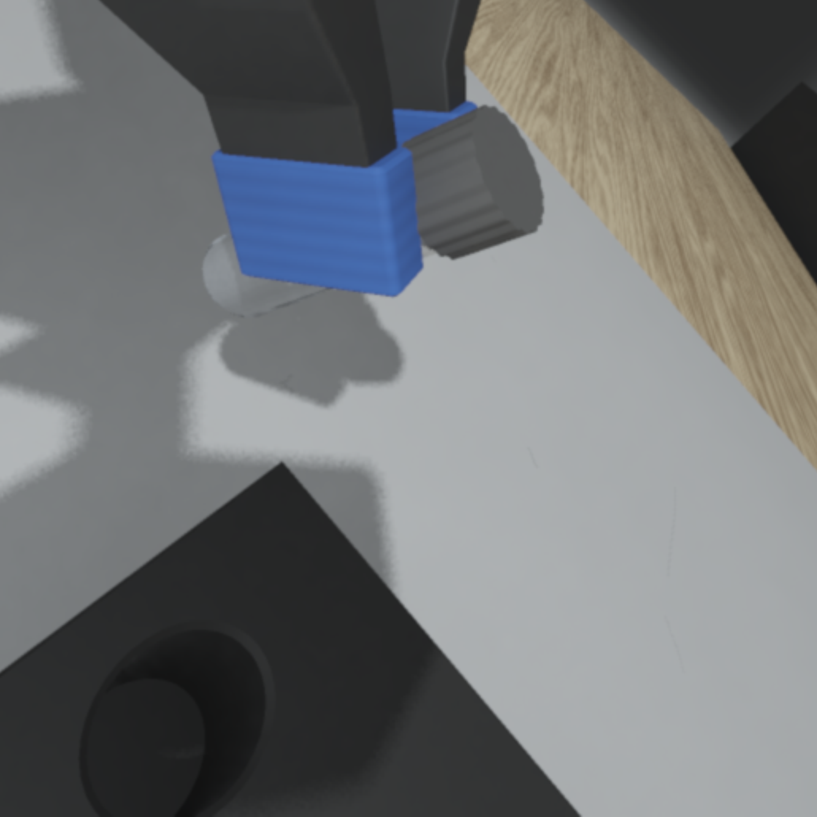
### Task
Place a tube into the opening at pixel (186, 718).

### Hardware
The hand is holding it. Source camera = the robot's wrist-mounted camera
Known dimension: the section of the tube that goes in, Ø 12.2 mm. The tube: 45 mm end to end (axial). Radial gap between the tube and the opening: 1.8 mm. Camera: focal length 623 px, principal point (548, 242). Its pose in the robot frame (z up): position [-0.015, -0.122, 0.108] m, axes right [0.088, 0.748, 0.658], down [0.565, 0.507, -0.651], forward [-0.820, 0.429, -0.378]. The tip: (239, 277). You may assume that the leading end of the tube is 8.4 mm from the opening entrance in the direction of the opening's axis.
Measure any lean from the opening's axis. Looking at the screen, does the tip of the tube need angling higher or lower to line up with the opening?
Lower
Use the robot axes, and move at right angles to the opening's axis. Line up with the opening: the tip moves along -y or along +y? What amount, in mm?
15.3 mm +y
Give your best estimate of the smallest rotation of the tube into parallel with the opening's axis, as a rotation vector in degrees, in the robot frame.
[24, -8, -3]
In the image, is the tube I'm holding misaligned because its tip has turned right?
No
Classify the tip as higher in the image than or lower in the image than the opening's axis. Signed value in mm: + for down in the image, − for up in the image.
-46.5
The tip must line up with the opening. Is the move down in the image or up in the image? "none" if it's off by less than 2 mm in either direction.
Down
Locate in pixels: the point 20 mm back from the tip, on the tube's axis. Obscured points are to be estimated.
(345, 234)
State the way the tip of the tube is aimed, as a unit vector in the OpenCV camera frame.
[-0.87, 0.29, 0.39]
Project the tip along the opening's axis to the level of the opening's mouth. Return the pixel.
(218, 311)
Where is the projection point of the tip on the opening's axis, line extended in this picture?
(216, 695)
